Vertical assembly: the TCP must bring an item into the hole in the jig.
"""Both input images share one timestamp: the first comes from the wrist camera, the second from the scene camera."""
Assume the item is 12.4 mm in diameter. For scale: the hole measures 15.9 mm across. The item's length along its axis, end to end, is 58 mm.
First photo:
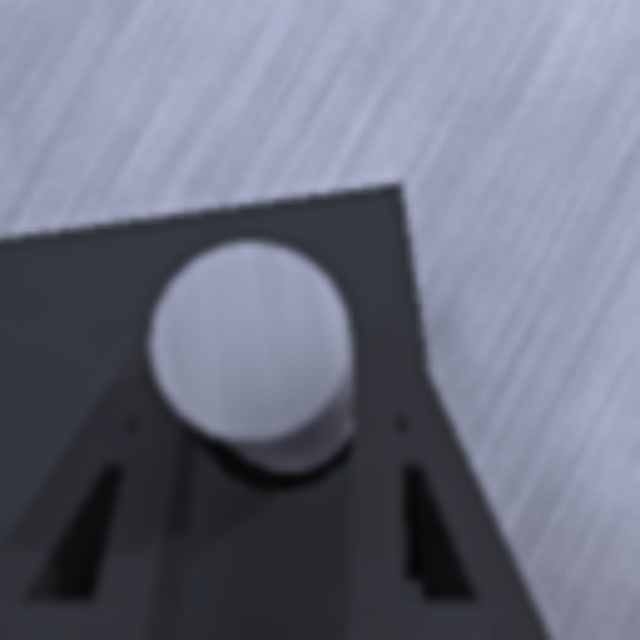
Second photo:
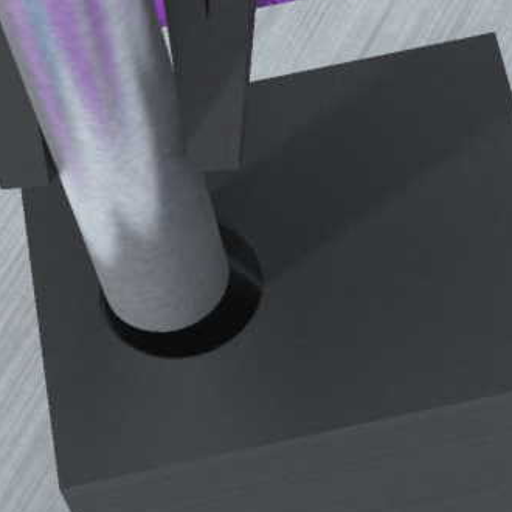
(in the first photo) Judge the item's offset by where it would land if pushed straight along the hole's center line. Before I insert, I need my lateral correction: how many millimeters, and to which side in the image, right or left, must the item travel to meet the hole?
1.3 mm, left
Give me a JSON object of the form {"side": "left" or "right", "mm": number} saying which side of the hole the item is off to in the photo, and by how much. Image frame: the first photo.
{"side": "right", "mm": 1.3}
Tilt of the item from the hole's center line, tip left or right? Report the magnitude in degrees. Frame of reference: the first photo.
0°
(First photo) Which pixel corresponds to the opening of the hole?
(277,405)
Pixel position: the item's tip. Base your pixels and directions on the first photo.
(290,403)
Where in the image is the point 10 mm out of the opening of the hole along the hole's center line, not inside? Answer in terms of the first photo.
(271,398)
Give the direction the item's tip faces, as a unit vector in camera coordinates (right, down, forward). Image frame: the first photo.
[0.00, 0.19, 0.98]
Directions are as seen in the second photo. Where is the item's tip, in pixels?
(166,277)
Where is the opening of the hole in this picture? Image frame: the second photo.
(182,285)
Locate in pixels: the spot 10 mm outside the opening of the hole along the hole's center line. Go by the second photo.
(165,231)
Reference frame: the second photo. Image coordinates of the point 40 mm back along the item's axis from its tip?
(84,29)
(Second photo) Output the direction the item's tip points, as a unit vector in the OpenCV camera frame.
[0.05, 0.52, 0.85]
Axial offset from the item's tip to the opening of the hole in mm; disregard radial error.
1.9 mm
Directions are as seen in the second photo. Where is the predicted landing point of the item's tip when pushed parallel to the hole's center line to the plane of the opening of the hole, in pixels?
(169,286)
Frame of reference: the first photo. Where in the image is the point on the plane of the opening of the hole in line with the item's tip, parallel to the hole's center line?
(291,405)
